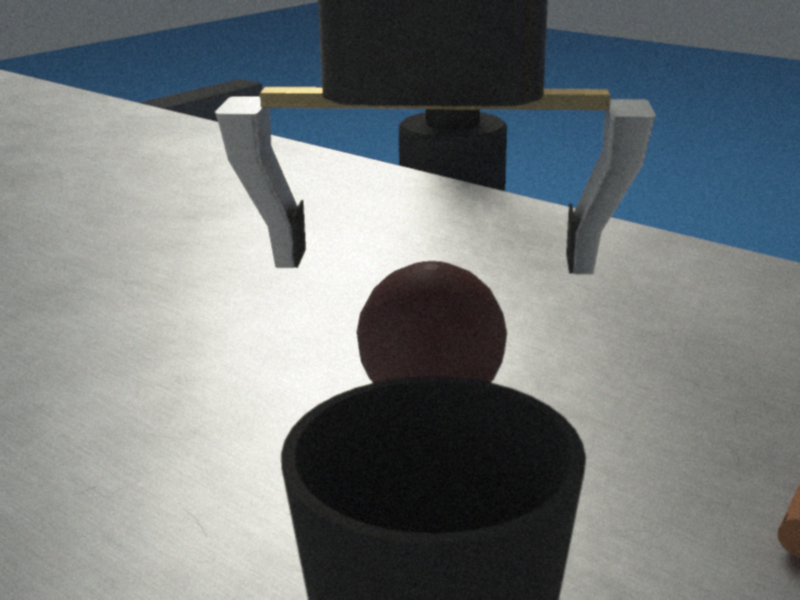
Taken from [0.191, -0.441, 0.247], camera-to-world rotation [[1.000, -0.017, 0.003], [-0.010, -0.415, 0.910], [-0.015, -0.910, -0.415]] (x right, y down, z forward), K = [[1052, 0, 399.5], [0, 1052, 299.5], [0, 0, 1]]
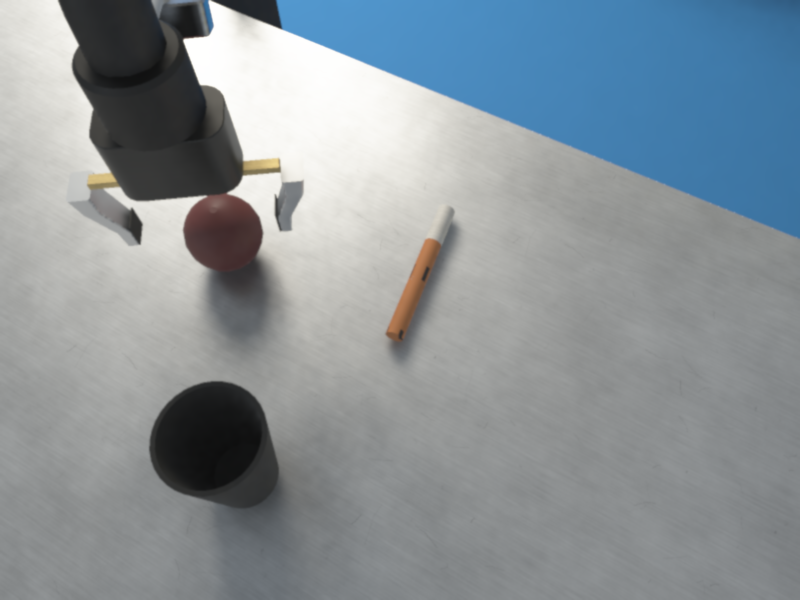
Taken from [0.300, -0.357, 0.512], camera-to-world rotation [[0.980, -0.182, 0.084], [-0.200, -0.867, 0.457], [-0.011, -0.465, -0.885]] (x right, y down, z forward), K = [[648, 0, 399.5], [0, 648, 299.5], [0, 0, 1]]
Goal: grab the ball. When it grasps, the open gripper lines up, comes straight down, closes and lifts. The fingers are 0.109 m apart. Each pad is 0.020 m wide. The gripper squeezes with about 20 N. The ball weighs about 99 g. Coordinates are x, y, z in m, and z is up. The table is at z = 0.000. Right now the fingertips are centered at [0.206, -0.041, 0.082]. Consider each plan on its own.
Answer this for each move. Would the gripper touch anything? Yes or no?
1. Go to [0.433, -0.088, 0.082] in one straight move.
No
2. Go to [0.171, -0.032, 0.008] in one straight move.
Yes
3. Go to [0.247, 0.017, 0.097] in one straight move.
No
